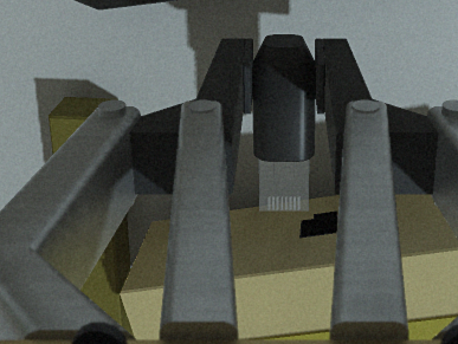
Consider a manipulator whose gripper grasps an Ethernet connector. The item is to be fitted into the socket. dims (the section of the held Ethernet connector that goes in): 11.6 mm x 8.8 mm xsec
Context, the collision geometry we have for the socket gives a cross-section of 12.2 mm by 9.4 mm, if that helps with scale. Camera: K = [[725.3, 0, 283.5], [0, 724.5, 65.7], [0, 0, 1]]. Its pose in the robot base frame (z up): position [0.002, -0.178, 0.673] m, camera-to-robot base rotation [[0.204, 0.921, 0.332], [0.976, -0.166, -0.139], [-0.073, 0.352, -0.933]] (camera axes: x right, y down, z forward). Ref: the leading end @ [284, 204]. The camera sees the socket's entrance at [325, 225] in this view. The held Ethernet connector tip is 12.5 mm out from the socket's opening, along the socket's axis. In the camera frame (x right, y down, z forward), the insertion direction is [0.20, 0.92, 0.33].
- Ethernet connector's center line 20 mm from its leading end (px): [284, 129]
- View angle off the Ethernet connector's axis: 58.2°
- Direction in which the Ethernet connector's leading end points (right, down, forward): [0.00, 0.93, 0.36]
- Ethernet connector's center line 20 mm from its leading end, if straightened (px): [266, 129]
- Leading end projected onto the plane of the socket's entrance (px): [294, 247]

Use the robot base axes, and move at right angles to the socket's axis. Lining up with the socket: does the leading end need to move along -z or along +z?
-z

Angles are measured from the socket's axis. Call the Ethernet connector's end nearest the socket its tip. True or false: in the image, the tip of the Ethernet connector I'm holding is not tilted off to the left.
False

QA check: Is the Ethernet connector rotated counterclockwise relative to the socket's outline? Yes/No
Yes

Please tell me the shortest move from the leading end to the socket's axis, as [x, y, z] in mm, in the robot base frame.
[0.0, 7.6, -7.8]

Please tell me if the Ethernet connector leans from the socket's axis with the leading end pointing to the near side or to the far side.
Far side

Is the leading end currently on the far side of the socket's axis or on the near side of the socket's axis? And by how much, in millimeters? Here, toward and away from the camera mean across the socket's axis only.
6 mm to the near side

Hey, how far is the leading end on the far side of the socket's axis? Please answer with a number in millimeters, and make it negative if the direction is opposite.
-6

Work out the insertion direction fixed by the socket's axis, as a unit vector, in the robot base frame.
[1.00, 0.00, 0.00]

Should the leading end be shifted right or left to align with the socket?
Right

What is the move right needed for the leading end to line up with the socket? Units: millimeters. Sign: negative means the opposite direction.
9

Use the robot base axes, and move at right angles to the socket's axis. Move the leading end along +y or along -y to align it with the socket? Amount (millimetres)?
8 mm +y
